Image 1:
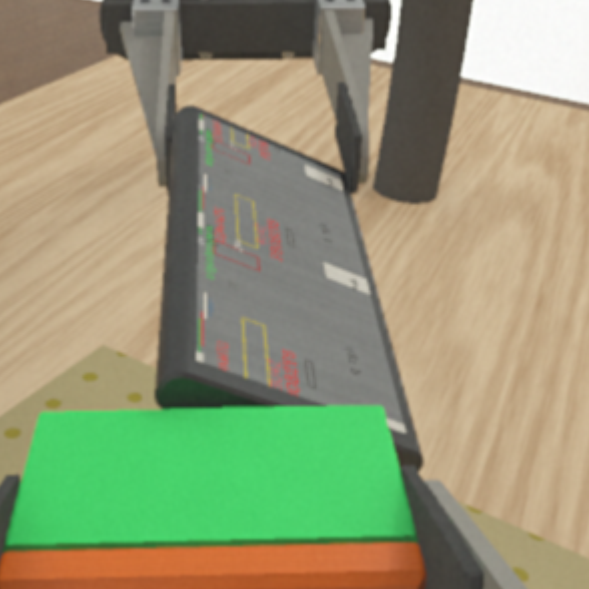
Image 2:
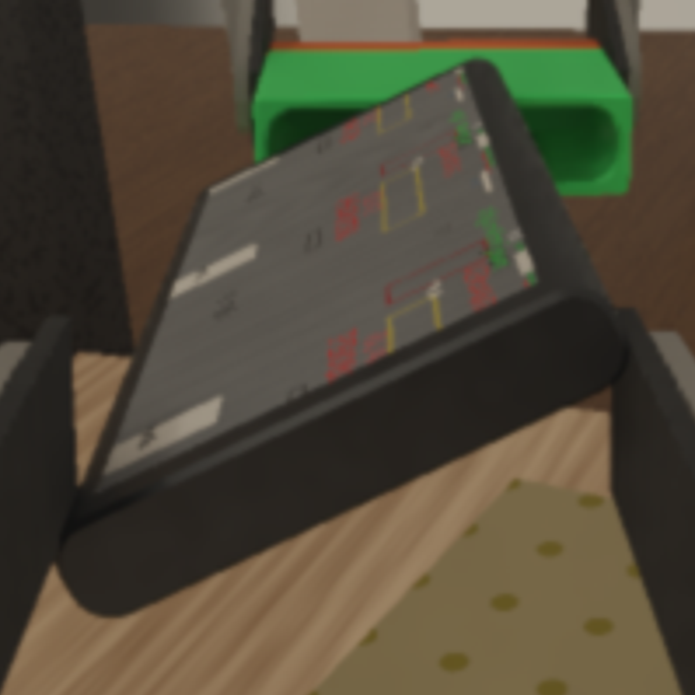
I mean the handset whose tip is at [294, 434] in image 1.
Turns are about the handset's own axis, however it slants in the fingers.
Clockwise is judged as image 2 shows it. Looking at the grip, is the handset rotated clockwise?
no
